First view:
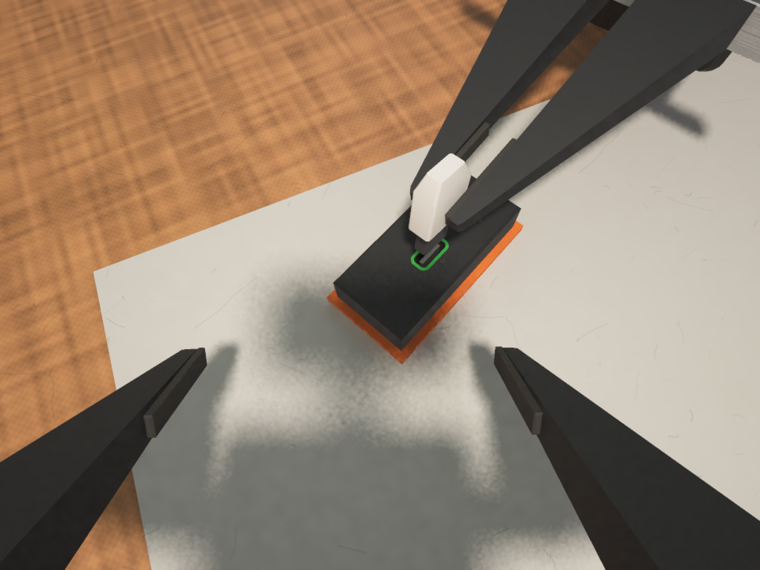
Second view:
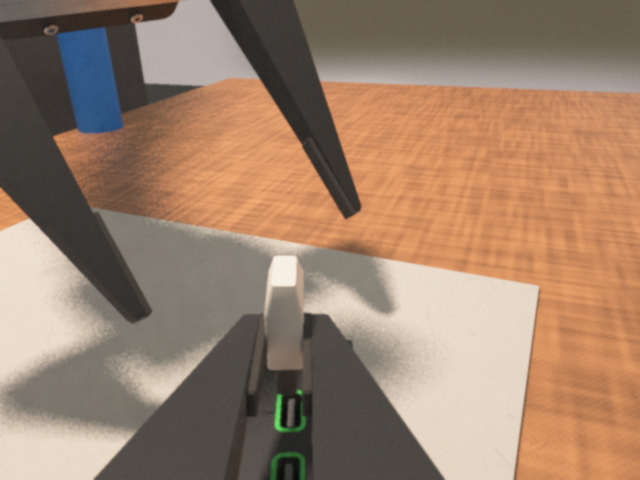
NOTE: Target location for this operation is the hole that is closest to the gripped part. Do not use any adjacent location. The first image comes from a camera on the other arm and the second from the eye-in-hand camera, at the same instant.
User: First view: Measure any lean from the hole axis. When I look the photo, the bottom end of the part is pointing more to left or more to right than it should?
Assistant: left
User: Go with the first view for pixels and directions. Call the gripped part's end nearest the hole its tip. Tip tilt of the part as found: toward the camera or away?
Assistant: As found, the tip is tilted 7° toward the camera.
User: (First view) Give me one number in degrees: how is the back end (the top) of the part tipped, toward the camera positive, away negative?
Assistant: -7°
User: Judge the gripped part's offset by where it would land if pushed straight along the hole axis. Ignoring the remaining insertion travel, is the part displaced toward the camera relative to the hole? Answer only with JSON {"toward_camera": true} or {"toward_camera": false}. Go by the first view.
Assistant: {"toward_camera": true}
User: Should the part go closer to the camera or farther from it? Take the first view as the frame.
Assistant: Farther
